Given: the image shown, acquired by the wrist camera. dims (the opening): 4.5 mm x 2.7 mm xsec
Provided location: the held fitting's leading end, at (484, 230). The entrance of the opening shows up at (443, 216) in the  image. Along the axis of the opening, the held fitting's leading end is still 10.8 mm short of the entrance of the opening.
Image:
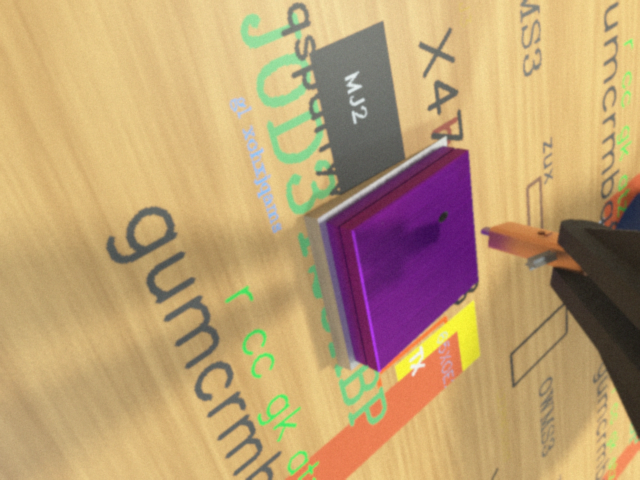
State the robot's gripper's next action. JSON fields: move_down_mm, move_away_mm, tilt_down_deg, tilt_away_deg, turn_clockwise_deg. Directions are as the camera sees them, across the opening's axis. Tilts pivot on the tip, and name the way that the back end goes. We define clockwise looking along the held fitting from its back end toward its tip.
{"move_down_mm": -0.9, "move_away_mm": -4.3, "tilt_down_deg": -1, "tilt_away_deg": 4, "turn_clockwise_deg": -16}
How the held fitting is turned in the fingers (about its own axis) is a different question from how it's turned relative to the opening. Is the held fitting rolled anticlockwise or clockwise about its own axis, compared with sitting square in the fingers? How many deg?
Unclear from this view: probably between 8° clockwise and 22° anticlockwise. A closer look or another angle would help.
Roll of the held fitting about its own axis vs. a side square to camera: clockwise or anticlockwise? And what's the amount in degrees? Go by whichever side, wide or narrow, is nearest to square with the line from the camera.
Can't tell exactly from this view: somewhere between 1° clockwise and 29° anticlockwise. A closer look or another angle would help.
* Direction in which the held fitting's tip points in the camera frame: [-0.65, -0.23, 0.73]
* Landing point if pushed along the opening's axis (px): (450, 222)
